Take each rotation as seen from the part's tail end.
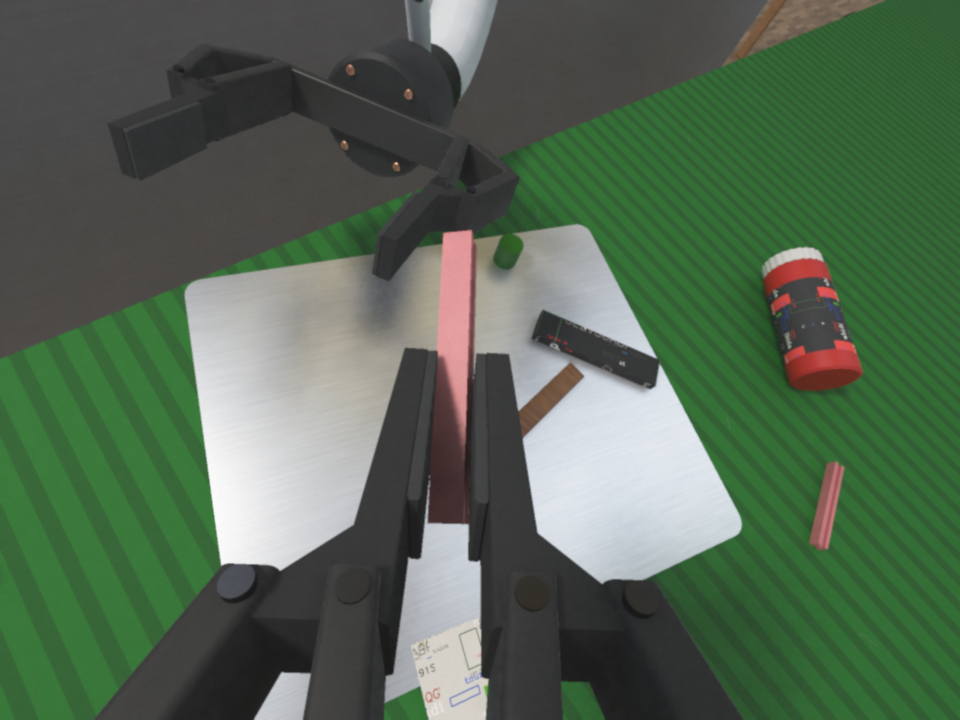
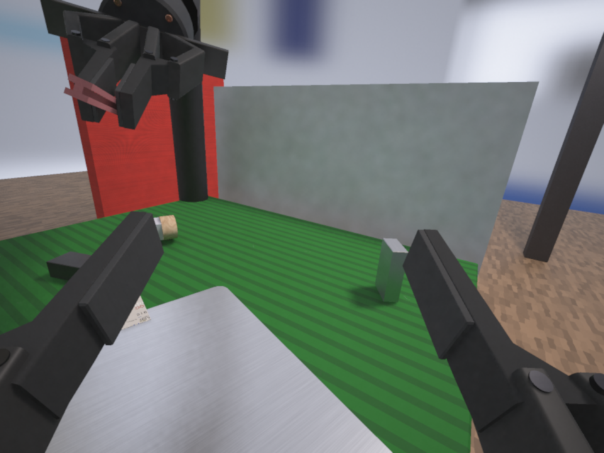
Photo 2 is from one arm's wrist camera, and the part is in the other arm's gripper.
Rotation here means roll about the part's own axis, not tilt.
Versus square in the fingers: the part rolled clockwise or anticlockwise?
anticlockwise
